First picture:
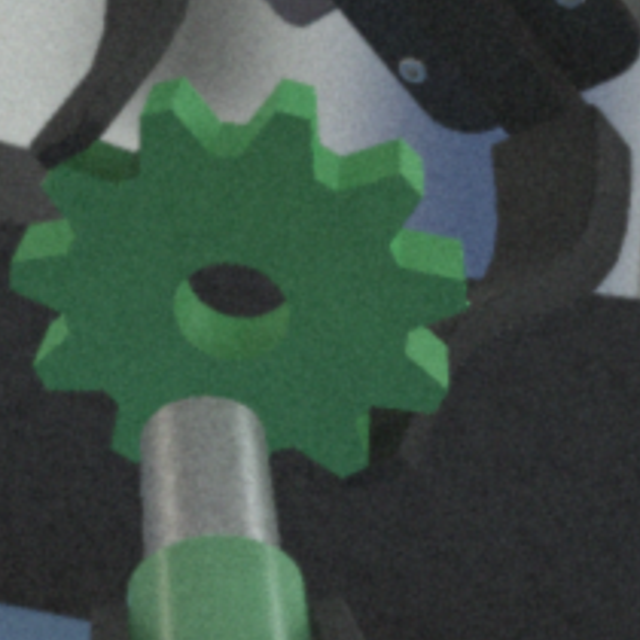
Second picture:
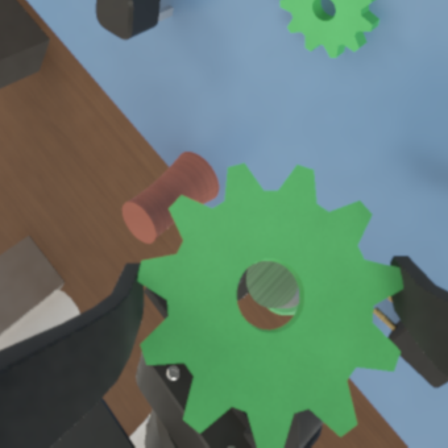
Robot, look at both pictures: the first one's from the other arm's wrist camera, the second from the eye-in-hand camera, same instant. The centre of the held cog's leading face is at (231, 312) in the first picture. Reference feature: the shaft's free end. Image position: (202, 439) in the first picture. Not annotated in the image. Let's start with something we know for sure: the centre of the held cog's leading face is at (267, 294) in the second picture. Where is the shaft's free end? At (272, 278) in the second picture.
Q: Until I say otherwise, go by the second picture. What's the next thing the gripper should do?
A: Tilt the held cog's tail end 15 degrees left, pivoting on its leading end. Shift the held cog 3 mm left and 4 mm up in the image. Then guide it straight on.
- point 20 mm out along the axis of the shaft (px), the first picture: (191, 312)
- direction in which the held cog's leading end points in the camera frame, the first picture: [-0.19, 0.44, -0.88]
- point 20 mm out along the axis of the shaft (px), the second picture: (254, 274)
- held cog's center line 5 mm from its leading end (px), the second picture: (269, 294)
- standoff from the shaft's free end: 19 mm
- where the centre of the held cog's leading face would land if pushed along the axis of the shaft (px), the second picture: (282, 296)
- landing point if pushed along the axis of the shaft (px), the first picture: (245, 433)
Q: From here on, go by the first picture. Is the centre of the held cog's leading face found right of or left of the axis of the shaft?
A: right
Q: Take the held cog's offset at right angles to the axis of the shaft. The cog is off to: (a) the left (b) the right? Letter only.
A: b
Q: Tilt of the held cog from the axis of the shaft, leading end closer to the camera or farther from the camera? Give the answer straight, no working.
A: closer
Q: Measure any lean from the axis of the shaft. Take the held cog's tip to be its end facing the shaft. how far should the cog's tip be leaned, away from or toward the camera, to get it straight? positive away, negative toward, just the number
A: +11°
